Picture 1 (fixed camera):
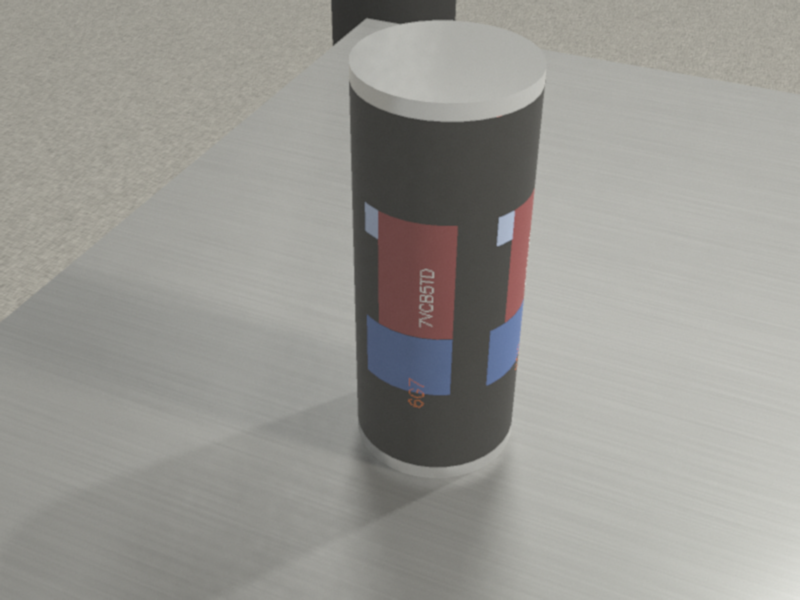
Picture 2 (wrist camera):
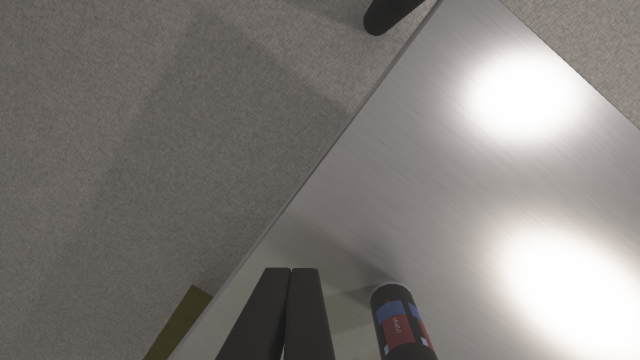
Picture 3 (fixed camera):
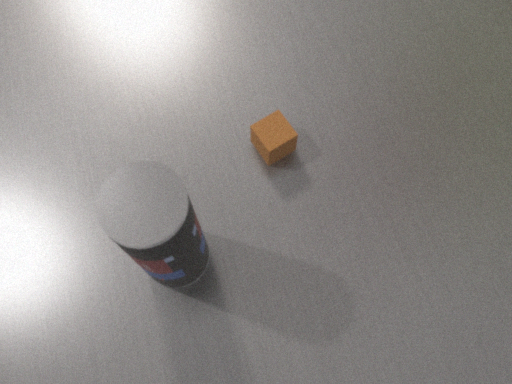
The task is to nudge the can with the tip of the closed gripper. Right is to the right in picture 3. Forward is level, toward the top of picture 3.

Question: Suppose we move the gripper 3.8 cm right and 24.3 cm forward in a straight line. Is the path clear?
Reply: Yes.
